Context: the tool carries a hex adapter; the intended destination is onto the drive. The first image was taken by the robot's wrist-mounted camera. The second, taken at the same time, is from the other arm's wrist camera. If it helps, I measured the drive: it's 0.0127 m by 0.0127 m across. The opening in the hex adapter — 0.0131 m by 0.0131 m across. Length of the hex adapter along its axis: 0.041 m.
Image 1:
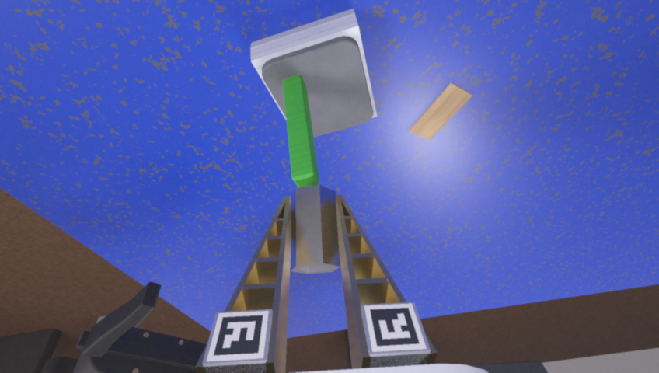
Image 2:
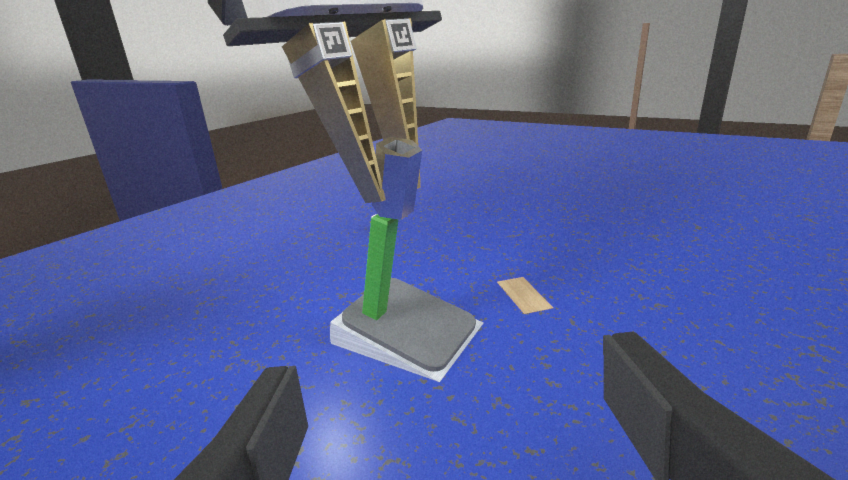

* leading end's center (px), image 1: (312, 194)
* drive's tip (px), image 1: (306, 182)
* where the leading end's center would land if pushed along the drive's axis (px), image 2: (391, 216)
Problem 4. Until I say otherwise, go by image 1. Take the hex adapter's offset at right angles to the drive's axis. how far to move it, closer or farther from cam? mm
closer, 3 mm
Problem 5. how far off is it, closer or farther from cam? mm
farther, 3 mm
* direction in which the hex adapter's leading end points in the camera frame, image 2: [-0.13, 0.79, 0.60]
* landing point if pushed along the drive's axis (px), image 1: (311, 184)
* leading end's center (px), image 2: (392, 208)
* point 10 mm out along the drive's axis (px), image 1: (308, 198)
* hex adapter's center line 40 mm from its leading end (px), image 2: (399, 147)
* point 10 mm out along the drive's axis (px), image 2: (386, 201)
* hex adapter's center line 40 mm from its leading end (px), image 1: (315, 267)
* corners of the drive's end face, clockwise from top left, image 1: (294, 180), (312, 176), (318, 184), (300, 189)
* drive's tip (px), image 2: (385, 216)
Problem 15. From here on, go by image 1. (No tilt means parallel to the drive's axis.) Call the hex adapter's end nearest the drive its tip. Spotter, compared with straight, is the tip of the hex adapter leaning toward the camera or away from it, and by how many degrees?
Toward the camera, 4°
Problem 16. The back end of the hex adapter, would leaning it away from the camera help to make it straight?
No
